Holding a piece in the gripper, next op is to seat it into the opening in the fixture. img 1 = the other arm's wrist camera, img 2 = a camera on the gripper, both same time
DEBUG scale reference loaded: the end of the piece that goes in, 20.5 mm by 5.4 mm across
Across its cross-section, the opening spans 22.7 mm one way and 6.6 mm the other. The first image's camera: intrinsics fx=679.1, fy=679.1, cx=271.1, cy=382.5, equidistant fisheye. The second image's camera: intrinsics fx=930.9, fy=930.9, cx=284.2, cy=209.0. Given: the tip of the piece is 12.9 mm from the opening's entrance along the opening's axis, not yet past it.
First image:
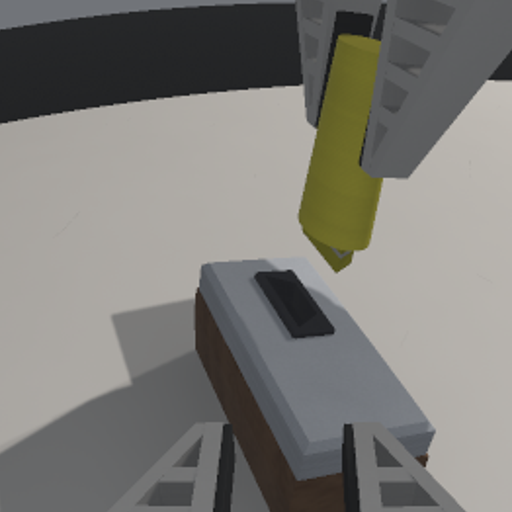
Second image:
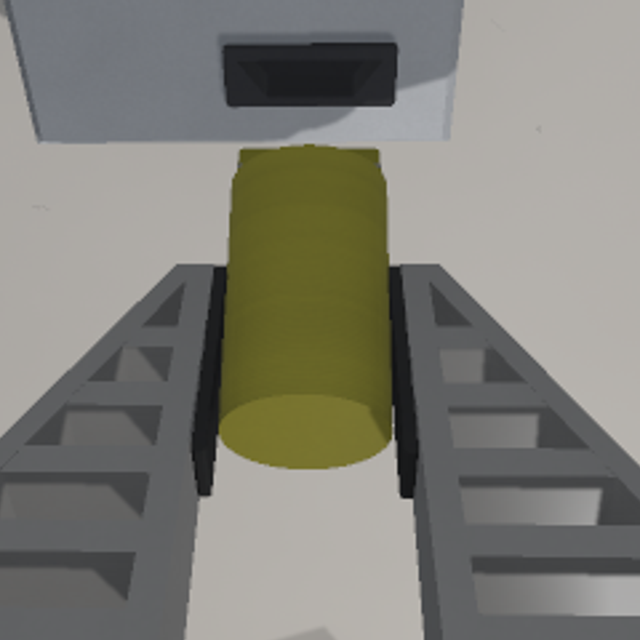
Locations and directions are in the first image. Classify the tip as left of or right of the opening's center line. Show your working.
Tip at (328, 251), opening at (293, 298)
Gap along the axis ≈ 12.9 mm
Pushed straight in, it lands at (318, 297)
Its miss has a component of 24.0 px right
Scale that way ≈ 4.12 px/mm
Offset = 24.0 / 4.12 = 5.8 mm
Answer: right

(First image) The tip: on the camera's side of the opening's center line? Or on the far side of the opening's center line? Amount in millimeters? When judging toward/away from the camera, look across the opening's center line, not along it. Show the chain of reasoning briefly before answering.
The first image: tip at (328, 251), opening at (293, 298)
The second image: tip at (309, 162), opening at (310, 78)
Let g be the gap along the axis, d the offset away from the first image's camera, and s the offset to the right in the first image
s ≈ 5.8 mm
In the first image it looks 12.6 mm out along the axis: 0.85 g + 0.53 d - 0.01 s = 12.6
In the second image it looks 0.1 mm across the axis (right is positive): 0.88 d - 0.47 s = 0.1
Solving: g = 12.9 mm, d = 3.2 mm
Answer: far side, 3.2 mm

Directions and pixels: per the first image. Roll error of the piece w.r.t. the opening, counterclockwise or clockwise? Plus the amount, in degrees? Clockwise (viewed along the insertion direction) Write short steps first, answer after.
Across its tip, its midline runs from (318, 251) to (338, 250)
Matched to the opening, that would run from (318, 251) to (338, 250)
So it's rolled about 0°
Answer: 0°
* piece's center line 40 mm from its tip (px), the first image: (363, 88)
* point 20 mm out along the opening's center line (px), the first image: (307, 225)
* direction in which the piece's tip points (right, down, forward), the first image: [-0.14, 0.76, 0.63]
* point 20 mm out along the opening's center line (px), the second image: (308, 153)
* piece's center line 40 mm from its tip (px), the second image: (306, 365)
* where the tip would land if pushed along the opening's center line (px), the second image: (310, 114)
